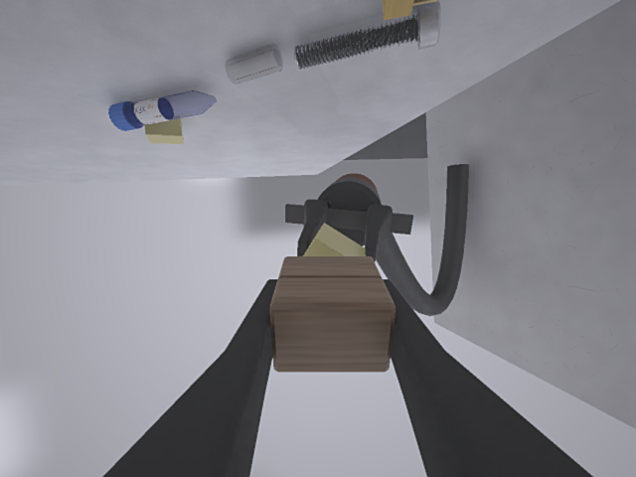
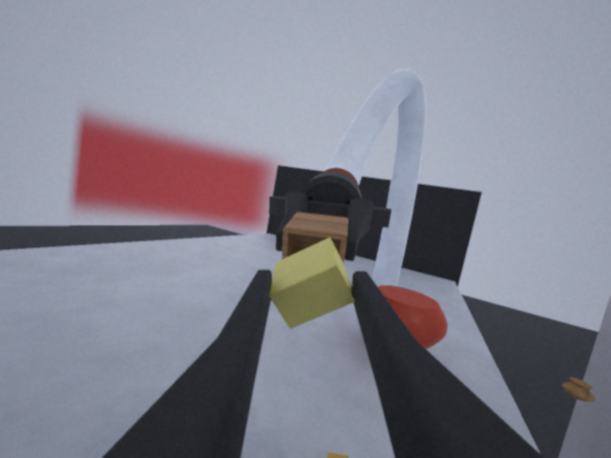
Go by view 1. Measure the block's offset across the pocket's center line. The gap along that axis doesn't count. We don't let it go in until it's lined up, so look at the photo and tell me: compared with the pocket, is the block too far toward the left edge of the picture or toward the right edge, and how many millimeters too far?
Toward the right edge, 1.8 mm
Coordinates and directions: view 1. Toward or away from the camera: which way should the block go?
Toward the camera
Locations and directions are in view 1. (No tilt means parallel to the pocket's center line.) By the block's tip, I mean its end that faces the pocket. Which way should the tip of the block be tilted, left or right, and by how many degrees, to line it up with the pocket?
Right, 10 degrees
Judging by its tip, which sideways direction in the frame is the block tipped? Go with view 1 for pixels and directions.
Left
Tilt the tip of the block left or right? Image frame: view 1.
Right
